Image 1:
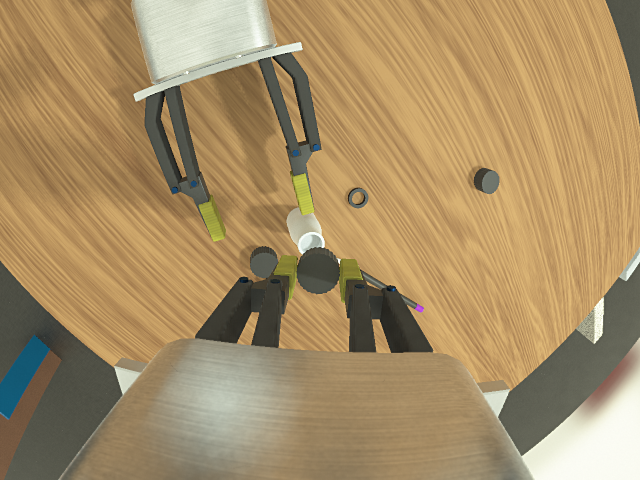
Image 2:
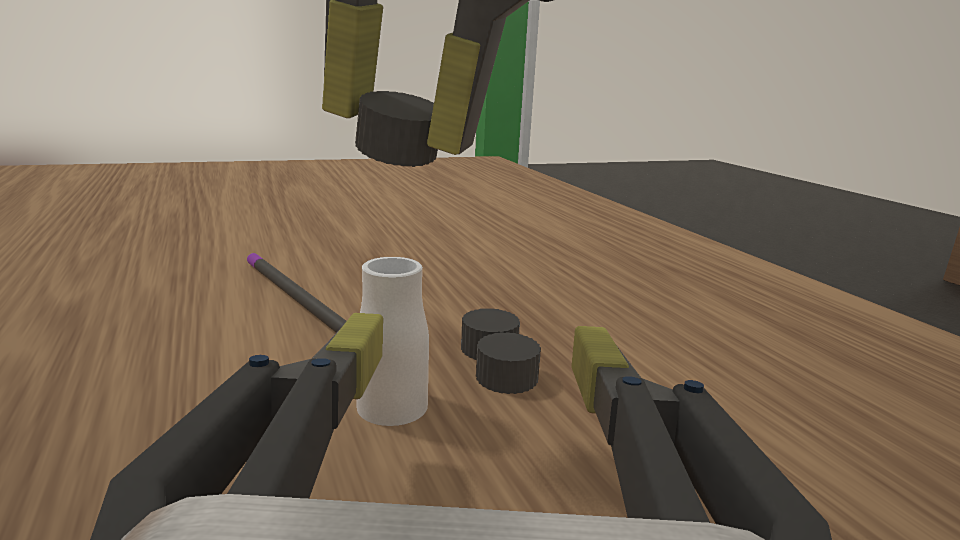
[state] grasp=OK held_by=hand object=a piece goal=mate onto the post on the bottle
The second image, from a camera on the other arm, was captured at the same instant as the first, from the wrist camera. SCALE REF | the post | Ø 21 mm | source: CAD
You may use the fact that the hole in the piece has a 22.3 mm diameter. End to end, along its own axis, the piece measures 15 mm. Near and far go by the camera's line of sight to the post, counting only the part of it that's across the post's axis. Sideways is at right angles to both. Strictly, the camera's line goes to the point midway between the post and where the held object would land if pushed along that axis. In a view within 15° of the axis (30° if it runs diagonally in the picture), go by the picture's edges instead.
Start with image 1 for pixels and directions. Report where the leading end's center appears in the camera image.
(318, 266)

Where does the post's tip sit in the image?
(311, 244)

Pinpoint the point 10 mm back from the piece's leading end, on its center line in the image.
(318, 271)

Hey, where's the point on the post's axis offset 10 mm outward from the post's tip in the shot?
(313, 250)

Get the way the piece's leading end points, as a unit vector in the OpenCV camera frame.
[0.02, -0.21, 0.98]

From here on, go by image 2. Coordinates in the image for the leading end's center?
(396, 149)

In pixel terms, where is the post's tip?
(392, 265)

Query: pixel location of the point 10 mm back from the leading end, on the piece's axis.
(400, 119)

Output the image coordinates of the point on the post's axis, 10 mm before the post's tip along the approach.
(392, 238)

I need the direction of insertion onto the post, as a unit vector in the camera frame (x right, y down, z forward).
[-0.05, 0.94, 0.33]

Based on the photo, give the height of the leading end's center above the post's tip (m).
0.0409 m

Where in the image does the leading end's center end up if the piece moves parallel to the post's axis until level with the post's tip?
(396, 268)

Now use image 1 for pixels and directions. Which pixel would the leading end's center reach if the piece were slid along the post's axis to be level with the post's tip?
(308, 242)

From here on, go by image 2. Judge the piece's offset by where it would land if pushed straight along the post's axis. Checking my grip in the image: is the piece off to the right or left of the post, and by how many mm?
Right, 1.3 mm

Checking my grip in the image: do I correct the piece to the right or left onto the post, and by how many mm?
Left, 1.3 mm

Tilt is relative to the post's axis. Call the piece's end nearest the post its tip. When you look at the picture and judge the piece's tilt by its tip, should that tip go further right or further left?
The tip should go further right.

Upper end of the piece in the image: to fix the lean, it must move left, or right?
left

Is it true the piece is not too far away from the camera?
Yes

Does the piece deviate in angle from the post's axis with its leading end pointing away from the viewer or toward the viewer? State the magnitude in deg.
away, 13°
